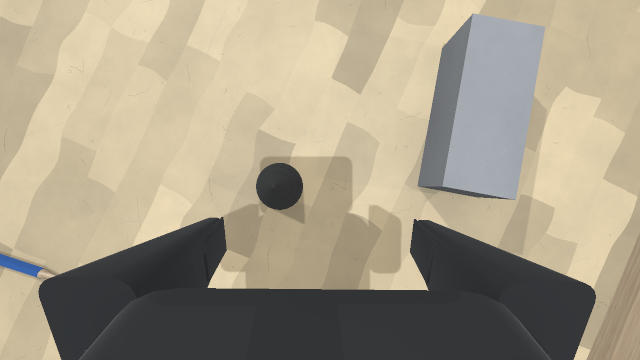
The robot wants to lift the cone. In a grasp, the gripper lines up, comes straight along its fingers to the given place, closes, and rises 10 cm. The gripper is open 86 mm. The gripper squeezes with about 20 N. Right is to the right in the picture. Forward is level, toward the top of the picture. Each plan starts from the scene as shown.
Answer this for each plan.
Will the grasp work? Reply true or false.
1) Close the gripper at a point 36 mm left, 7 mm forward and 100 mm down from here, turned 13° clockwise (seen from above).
false
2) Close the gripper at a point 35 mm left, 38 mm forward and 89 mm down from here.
false
